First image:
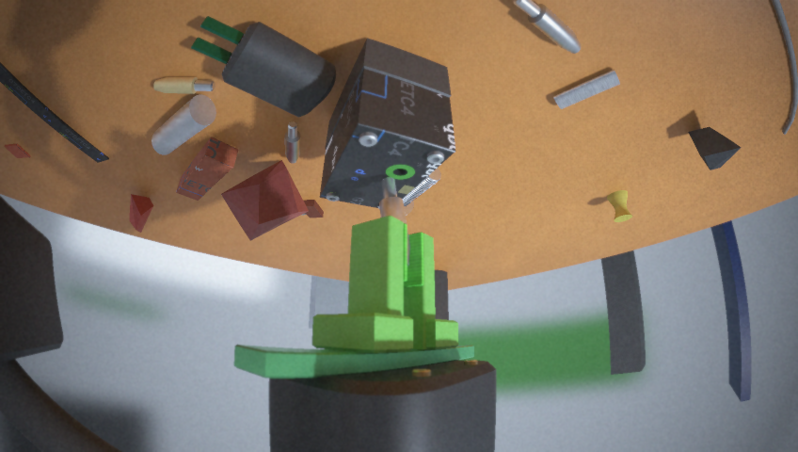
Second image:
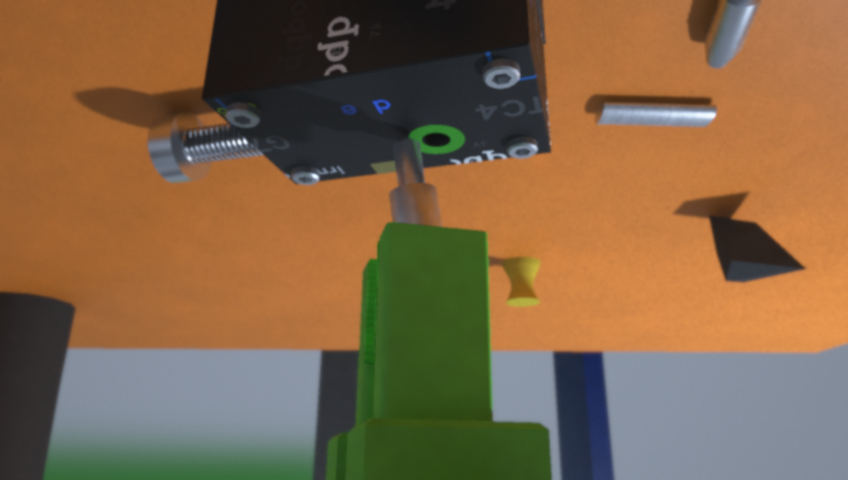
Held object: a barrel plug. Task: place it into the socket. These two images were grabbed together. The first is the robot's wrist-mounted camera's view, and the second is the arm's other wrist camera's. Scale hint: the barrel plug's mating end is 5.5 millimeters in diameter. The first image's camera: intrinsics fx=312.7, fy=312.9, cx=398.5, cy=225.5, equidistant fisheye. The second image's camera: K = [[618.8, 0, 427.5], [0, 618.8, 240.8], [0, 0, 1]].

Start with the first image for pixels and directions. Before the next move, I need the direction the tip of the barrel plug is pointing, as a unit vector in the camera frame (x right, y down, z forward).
[-0.13, -0.90, 0.41]
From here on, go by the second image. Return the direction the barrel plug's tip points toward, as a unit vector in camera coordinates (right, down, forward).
[-0.13, -0.95, 0.29]
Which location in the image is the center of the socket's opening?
(436, 139)
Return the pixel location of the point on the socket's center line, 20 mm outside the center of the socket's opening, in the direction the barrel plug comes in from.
(436, 230)
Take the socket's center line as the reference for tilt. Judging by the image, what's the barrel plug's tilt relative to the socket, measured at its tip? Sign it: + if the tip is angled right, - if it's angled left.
-8°
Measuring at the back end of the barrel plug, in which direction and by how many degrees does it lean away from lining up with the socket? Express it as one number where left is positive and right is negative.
-8°
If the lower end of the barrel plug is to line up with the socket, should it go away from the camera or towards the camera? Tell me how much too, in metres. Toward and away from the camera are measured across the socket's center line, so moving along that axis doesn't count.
away, 0.001 m
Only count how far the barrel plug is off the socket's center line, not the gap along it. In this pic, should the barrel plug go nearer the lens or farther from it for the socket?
Farther
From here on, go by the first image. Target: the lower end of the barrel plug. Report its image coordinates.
(387, 179)
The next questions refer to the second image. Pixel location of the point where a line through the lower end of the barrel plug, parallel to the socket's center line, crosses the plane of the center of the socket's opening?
(406, 135)
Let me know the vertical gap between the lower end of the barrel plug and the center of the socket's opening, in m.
0.001 m
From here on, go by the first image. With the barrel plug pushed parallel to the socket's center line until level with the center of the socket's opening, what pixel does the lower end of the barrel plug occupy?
(387, 176)
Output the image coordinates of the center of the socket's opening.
(400, 172)
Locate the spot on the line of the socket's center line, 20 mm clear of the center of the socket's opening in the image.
(400, 218)
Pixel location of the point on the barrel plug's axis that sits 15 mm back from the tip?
(392, 211)
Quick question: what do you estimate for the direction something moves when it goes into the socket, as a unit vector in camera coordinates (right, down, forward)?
[0.01, -0.94, 0.35]
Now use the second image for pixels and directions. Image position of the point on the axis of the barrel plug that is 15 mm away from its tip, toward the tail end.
(415, 211)
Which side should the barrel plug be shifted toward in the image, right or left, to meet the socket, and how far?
Right, 6 mm
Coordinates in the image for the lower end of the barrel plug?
(406, 141)
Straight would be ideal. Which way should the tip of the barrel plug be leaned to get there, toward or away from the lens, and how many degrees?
Away from the lens, 4°
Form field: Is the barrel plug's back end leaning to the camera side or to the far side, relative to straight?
The back end leans 4° to the far side.
